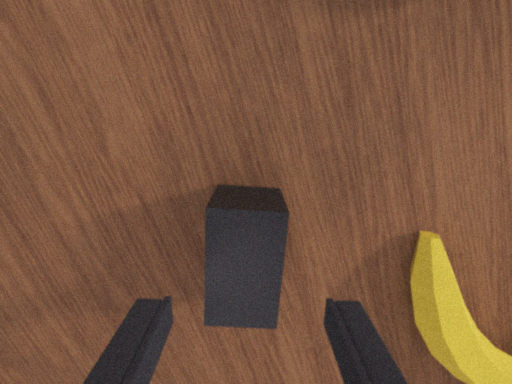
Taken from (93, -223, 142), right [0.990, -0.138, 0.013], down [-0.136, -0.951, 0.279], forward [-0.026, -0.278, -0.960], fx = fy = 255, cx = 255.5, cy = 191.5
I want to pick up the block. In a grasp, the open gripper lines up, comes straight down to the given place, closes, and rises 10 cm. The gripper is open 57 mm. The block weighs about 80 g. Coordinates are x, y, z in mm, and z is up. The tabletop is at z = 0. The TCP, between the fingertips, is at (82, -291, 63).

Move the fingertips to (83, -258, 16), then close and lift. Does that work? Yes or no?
Yes

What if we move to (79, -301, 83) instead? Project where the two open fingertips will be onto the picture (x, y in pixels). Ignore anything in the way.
(154, 383) and (336, 383)

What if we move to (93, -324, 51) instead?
(220, 348) and (345, 349)

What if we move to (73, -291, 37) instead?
(172, 271) and (292, 272)
